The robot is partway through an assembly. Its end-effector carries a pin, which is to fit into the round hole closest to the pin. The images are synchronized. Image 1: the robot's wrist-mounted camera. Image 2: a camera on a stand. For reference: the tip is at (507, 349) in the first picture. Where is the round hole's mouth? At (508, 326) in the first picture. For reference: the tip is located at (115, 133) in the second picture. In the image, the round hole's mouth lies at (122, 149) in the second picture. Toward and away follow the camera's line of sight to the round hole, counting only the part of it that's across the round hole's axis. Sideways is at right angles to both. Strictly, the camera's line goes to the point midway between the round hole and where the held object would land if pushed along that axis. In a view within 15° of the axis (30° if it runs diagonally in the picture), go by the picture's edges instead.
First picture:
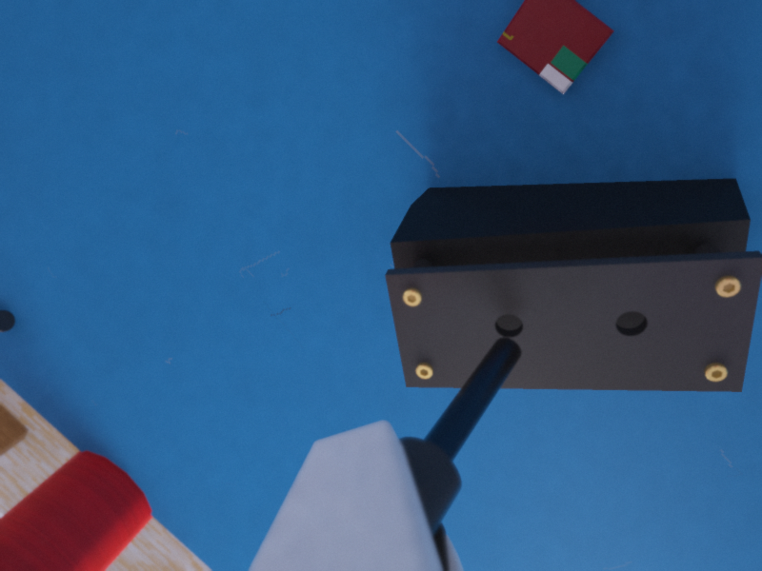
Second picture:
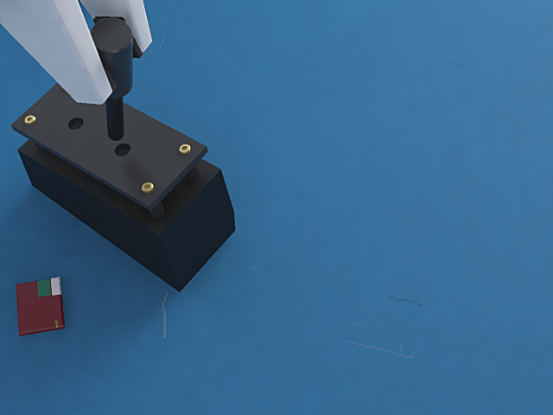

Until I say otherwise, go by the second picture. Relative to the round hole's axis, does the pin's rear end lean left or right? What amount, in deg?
10 degrees right

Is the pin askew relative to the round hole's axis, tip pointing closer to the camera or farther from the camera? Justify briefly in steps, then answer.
Tip at (115, 133)
50 mm back along its center line: (112, 55)
If it were straight, that would be at (71, 29)
The difference has a component of 31.1 px closer to the camera
At about 2.13 px/mm, that's 31.1 / 2.13 = 14.6 mm
Its rear end leans asin(14.6 / 50) = 17° that way, so its tip points farther from the camera
So: farther
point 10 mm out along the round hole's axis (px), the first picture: (507, 352)
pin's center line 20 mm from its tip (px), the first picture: (465, 410)
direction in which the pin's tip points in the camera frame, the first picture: [0.53, -0.46, 0.71]
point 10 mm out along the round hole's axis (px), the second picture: (114, 131)
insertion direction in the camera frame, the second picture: [0.15, 0.59, 0.79]
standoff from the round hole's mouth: 8.8 mm
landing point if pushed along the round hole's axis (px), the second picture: (122, 149)
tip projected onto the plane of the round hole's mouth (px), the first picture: (509, 326)
